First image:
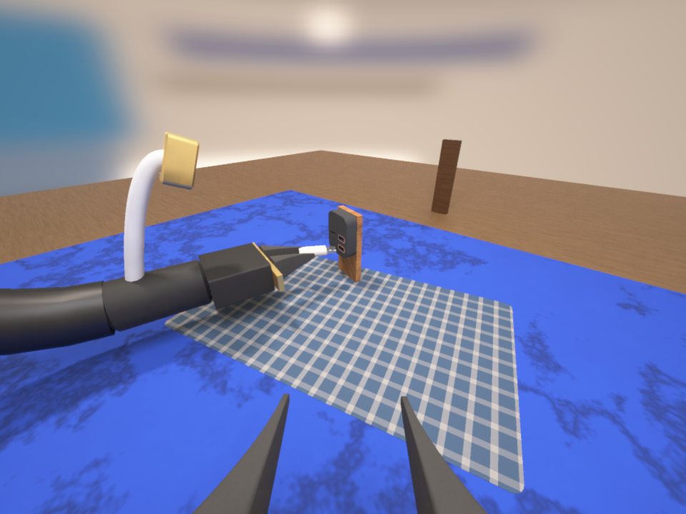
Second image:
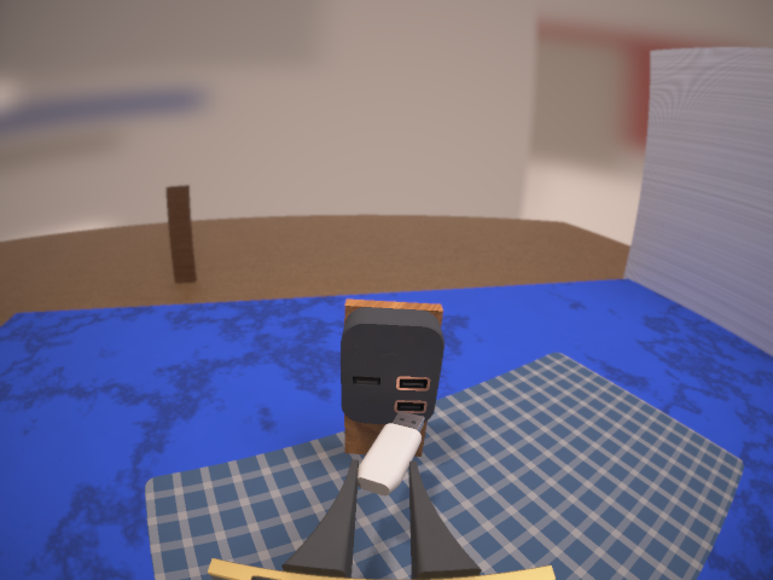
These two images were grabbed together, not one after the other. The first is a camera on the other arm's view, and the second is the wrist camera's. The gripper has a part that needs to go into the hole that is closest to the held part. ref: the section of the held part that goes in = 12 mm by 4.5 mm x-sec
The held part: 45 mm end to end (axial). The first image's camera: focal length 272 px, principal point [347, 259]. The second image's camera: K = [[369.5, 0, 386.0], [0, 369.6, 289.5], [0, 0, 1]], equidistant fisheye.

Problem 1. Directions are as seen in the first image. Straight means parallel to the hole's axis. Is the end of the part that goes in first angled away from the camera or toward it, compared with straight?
toward

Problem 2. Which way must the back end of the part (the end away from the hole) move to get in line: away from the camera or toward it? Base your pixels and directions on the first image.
Toward it

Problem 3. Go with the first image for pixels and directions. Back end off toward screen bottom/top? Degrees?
Toward screen top, 11°

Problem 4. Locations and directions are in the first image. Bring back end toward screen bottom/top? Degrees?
Toward screen bottom, 11°

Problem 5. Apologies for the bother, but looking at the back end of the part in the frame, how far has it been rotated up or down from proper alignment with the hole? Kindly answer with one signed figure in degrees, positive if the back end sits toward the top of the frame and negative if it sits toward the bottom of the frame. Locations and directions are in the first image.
+11°
